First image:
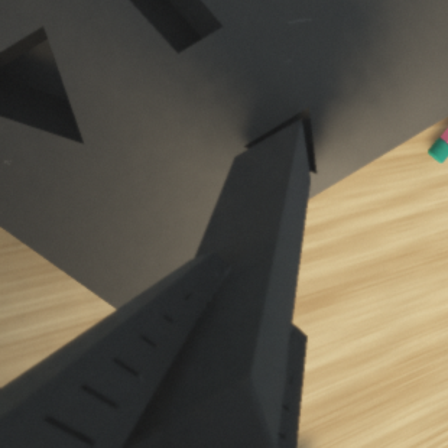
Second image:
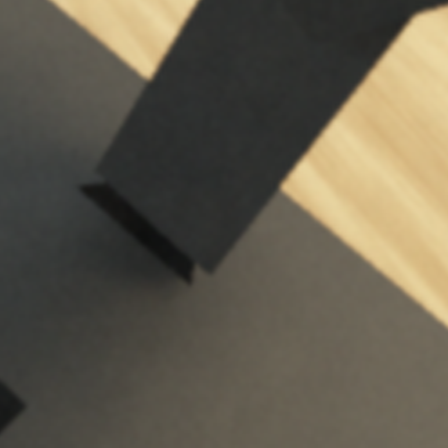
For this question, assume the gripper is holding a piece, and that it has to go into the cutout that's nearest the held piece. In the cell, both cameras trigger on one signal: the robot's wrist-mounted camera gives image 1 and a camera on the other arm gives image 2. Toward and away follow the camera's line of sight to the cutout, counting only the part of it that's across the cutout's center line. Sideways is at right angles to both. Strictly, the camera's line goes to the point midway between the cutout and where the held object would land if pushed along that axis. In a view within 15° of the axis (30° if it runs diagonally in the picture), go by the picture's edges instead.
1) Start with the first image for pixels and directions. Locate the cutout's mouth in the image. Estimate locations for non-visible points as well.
x=290, y=143
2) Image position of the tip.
x=283, y=151
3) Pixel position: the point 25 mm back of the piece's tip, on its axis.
x=269, y=208
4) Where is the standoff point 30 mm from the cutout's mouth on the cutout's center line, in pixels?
x=268, y=196
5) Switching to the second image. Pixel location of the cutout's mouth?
x=158, y=211
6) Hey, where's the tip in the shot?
x=174, y=204
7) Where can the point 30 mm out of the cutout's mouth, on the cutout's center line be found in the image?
x=224, y=91
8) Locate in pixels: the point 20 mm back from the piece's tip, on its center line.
x=233, y=120
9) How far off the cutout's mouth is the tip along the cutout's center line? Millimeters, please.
4.0 mm
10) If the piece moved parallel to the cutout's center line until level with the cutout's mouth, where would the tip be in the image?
x=166, y=218
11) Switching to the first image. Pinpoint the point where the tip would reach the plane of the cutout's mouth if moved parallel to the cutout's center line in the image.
x=285, y=145
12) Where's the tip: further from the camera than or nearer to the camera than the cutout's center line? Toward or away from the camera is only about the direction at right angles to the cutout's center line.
further
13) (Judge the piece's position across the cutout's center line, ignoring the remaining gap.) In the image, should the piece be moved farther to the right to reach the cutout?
Yes
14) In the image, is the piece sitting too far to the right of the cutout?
No
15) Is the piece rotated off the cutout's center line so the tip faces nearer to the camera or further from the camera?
nearer
